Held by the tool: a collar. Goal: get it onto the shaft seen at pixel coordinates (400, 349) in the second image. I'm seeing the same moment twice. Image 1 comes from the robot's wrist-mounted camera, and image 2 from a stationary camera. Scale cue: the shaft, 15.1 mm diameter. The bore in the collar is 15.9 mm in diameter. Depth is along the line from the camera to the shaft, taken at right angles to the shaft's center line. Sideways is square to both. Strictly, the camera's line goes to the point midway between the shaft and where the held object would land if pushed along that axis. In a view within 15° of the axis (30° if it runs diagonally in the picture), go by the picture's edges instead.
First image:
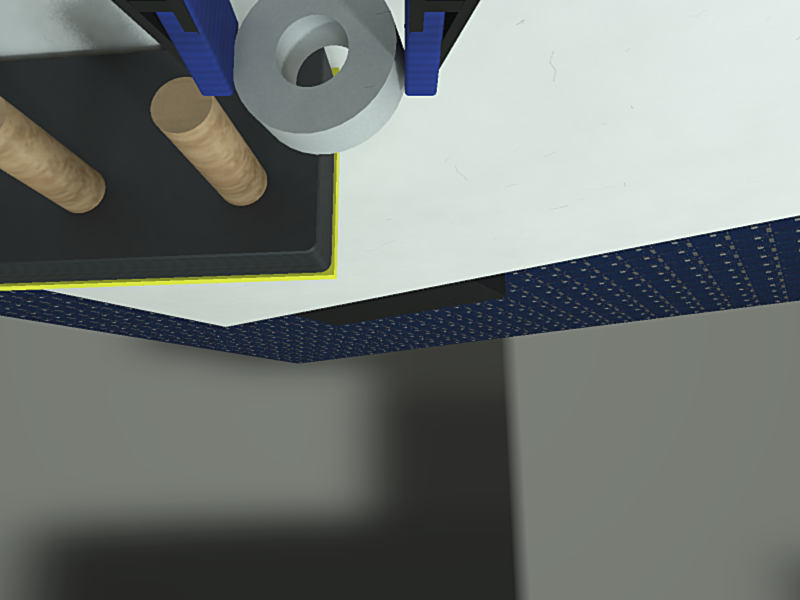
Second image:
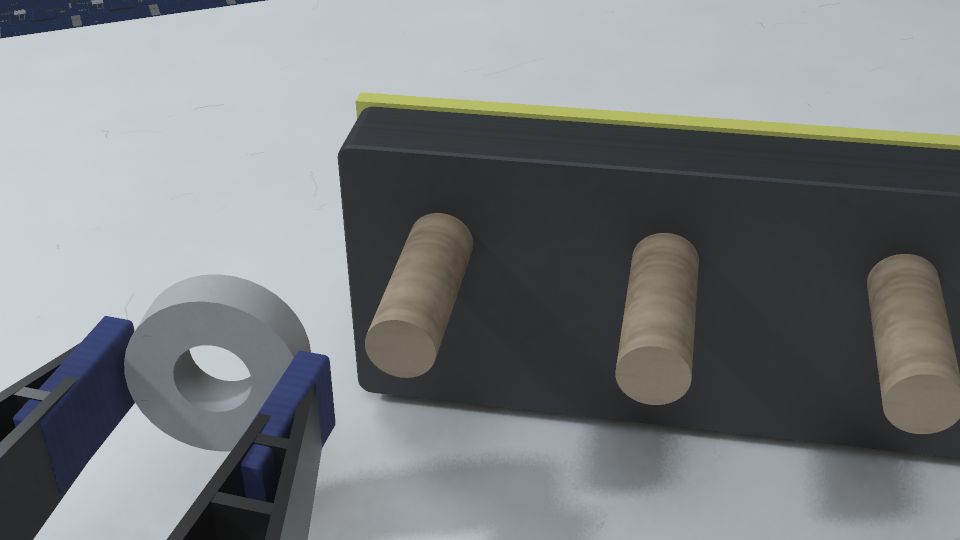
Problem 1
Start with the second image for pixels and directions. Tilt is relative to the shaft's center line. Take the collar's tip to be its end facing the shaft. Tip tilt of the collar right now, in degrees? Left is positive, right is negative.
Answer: +3°
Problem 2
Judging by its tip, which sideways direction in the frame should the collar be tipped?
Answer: Right
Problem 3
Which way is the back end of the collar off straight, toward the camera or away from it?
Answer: Toward the camera, by 9°.
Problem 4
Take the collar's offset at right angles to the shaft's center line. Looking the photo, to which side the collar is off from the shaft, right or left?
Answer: Left
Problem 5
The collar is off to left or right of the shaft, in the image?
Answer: Left
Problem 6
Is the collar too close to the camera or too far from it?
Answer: Too far
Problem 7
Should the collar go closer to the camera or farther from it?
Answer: Closer
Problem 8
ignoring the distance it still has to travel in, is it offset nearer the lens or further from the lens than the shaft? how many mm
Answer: further from the lens, 17 mm
